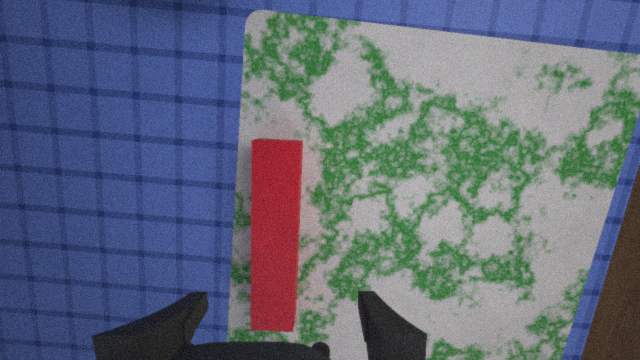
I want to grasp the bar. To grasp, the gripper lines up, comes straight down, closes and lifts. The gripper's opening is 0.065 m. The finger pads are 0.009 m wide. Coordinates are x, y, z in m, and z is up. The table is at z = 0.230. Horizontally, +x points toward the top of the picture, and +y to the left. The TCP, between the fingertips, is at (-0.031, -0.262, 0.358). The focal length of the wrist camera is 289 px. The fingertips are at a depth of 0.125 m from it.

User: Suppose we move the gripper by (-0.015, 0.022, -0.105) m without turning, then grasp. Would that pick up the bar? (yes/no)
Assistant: yes

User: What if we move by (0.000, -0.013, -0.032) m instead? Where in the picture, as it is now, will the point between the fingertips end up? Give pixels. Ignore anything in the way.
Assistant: (314, 264)

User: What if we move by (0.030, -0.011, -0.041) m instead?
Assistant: (312, 205)

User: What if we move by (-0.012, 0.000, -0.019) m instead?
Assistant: (288, 298)

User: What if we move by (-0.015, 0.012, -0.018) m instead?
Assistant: (264, 304)

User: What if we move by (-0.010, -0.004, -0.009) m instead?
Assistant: (294, 308)

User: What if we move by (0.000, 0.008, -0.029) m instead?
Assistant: (274, 266)

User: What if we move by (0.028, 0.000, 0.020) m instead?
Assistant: (272, 260)

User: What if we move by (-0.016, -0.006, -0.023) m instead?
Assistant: (301, 301)
